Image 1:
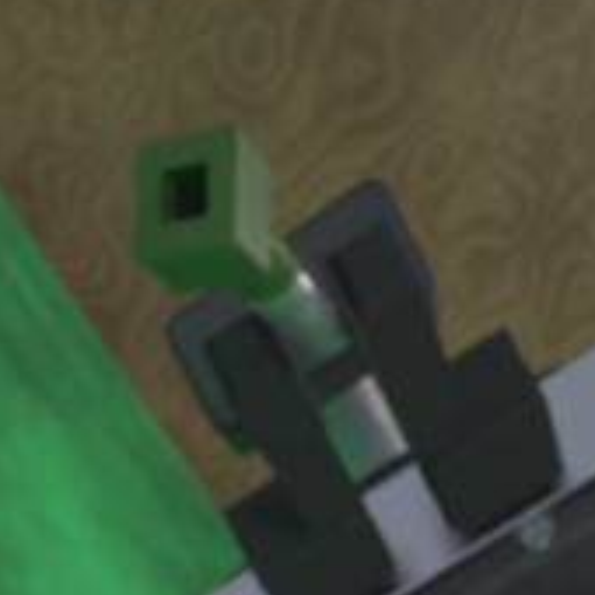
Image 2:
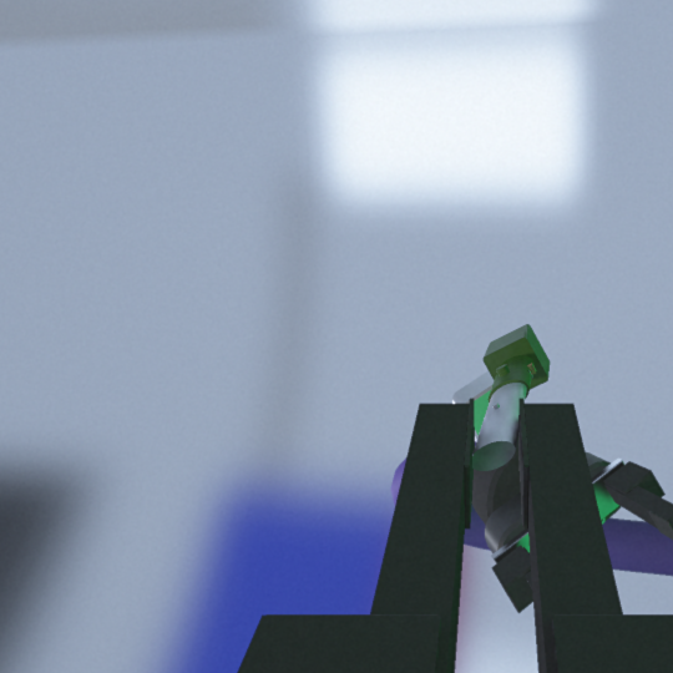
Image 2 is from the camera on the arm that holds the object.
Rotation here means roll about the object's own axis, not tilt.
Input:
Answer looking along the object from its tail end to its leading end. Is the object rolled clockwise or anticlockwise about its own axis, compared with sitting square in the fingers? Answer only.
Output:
Anticlockwise
